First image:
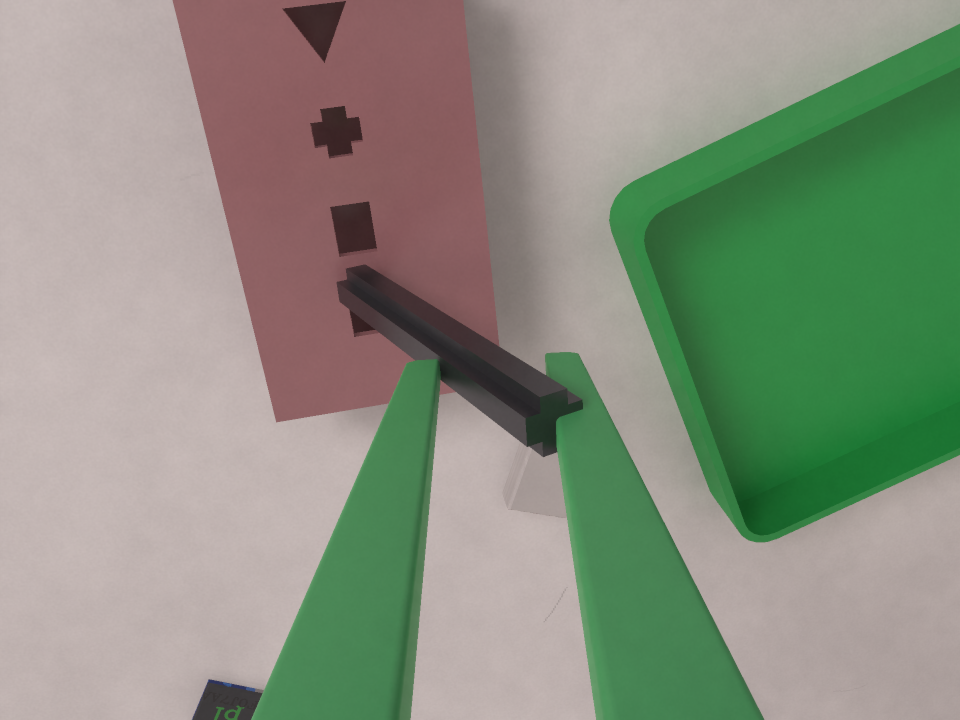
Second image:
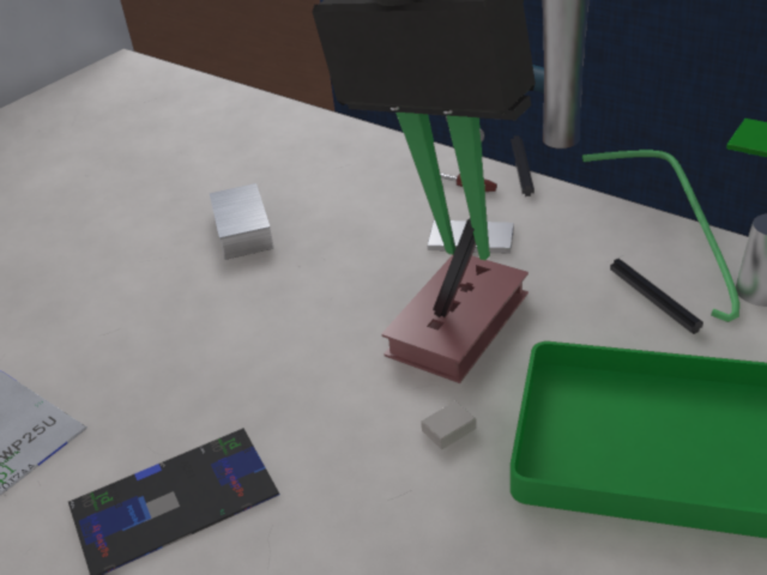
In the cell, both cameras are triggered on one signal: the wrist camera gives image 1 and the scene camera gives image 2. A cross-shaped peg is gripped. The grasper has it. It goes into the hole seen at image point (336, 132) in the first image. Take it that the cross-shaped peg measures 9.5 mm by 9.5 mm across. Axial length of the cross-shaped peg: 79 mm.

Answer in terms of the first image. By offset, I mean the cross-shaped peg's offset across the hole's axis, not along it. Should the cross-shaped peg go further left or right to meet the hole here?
left
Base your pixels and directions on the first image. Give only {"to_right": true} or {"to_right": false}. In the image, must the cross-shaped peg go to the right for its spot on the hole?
{"to_right": false}
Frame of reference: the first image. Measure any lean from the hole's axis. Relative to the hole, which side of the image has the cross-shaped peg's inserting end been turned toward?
Left
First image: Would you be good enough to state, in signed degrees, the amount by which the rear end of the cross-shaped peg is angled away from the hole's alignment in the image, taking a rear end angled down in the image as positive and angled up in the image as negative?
-4°
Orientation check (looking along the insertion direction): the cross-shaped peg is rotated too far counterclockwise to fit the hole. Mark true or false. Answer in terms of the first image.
False
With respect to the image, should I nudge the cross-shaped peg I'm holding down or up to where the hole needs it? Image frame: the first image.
up
